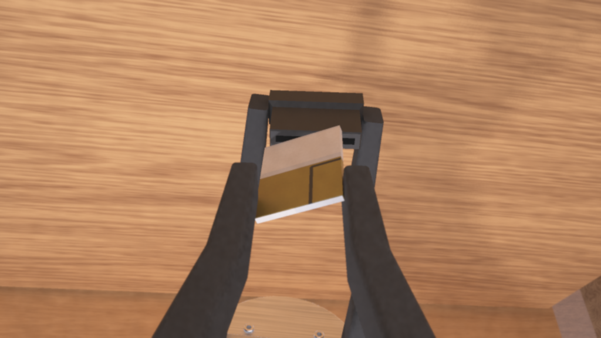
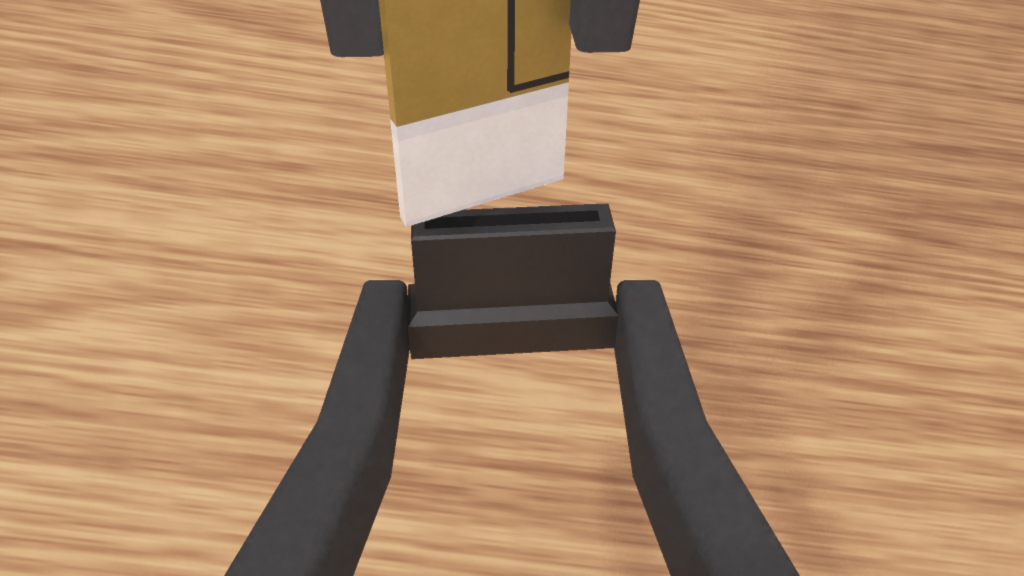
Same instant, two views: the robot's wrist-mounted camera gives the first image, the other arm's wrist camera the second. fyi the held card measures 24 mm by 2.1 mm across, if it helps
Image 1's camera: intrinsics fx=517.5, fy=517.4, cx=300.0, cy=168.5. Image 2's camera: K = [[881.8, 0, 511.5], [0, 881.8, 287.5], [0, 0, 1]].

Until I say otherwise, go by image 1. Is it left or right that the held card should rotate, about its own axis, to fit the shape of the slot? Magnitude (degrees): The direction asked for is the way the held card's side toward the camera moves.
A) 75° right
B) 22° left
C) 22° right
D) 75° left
C
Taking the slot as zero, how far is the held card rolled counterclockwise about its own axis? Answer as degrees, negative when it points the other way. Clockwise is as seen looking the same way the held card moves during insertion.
22
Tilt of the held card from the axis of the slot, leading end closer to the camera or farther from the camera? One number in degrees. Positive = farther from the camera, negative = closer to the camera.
0
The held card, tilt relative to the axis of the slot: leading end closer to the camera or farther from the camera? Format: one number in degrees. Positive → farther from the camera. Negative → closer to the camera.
0
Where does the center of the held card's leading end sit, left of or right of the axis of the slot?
Left
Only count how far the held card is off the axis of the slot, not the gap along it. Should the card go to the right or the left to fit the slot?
It should go to the right.
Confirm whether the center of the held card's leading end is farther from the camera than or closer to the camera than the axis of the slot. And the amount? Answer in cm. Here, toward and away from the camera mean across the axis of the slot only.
Closer, 0.18 cm
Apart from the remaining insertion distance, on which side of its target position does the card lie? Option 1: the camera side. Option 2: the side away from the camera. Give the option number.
1
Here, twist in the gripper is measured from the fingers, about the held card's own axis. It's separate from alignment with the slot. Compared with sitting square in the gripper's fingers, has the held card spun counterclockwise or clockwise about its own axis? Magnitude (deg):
Counterclockwise, 22°
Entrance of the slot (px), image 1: (315, 140)
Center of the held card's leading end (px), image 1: (302, 139)
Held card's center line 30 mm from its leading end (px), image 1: (299, 204)
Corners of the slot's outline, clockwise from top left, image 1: (275, 135), (355, 138), (354, 144), (275, 142)
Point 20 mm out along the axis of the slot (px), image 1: (314, 180)
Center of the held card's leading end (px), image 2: (484, 199)
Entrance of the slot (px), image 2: (512, 219)
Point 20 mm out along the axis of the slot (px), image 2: (513, 92)
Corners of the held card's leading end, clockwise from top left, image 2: (400, 219), (556, 172), (563, 180), (406, 227)
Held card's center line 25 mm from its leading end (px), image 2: (480, 31)
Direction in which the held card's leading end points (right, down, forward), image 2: [-0.01, 0.73, 0.68]
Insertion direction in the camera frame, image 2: [-0.01, 0.73, 0.68]
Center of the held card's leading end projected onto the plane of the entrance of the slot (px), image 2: (484, 212)
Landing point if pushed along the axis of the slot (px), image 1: (303, 134)
